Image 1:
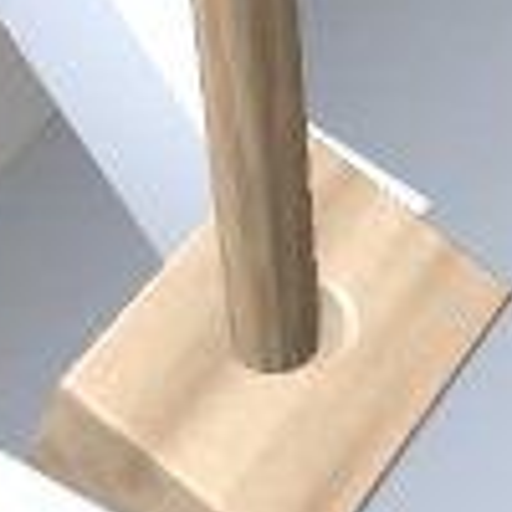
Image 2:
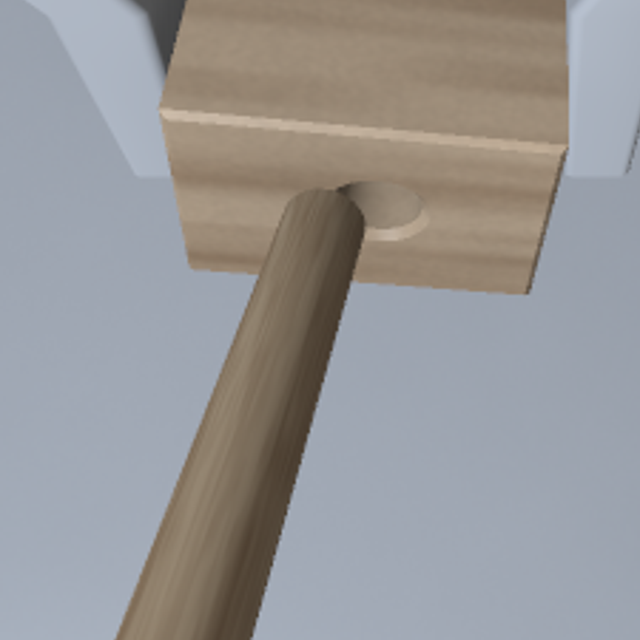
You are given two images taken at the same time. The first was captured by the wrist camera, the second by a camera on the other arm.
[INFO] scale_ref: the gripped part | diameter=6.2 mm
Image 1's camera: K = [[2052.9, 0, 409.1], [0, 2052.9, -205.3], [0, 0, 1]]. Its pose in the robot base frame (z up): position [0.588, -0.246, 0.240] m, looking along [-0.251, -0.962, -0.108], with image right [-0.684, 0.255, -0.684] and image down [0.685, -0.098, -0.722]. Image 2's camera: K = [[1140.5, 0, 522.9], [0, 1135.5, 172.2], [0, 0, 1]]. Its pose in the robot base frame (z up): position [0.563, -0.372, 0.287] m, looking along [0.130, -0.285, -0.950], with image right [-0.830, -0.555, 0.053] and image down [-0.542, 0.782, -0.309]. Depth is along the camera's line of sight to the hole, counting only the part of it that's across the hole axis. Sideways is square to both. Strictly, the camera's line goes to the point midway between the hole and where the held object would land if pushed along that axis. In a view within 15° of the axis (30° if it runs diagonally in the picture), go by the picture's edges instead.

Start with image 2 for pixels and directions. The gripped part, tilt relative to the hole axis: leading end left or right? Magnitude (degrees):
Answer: 6° right
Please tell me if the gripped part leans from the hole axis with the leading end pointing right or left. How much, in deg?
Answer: 6° right
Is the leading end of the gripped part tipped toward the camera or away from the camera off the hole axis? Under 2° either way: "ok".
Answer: away
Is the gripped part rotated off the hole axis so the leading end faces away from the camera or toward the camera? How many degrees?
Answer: 21° away
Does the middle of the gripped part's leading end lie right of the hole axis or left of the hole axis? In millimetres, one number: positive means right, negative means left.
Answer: -3.8
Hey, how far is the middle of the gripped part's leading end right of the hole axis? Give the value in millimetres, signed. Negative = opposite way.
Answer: -3.8
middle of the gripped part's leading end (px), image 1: (275, 336)
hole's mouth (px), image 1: (303, 314)
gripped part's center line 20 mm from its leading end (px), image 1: (257, 138)
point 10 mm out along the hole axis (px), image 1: (348, 241)
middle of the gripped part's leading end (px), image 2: (324, 223)
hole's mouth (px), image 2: (377, 212)
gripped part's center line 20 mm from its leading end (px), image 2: (260, 413)
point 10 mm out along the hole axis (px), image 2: (365, 328)
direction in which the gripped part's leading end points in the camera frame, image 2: [0.04, -0.53, 0.85]
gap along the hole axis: 1.7 mm
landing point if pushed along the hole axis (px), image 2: (326, 204)
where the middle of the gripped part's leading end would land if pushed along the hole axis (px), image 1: (268, 348)
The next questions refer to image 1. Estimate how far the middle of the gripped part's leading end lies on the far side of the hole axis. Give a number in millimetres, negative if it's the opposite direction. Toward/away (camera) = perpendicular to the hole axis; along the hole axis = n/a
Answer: -3.7
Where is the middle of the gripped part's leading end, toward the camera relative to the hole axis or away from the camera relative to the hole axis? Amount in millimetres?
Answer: 3.7 mm toward
